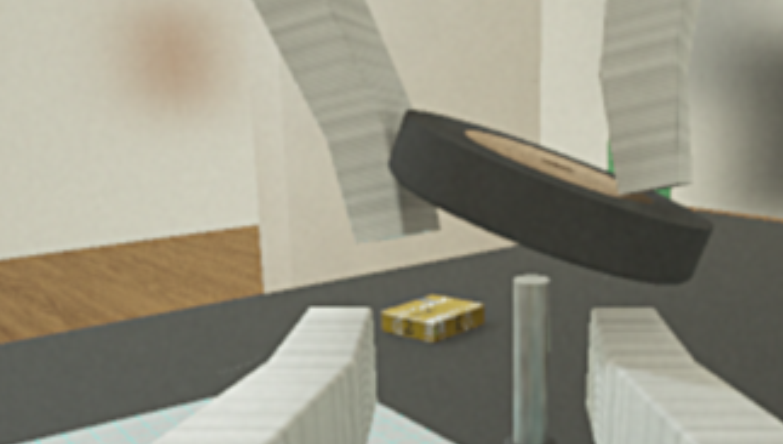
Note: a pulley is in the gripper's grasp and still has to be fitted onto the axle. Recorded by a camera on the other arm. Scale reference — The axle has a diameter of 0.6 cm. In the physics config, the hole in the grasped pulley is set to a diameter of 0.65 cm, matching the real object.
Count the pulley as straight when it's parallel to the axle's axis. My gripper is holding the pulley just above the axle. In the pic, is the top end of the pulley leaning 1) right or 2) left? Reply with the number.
1
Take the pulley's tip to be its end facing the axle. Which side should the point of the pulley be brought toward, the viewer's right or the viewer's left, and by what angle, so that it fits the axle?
The viewer's right, 20°
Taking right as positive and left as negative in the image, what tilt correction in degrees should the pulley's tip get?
20°
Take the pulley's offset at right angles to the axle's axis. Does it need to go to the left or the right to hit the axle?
left
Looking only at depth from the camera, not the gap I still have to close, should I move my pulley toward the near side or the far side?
Toward the far side.
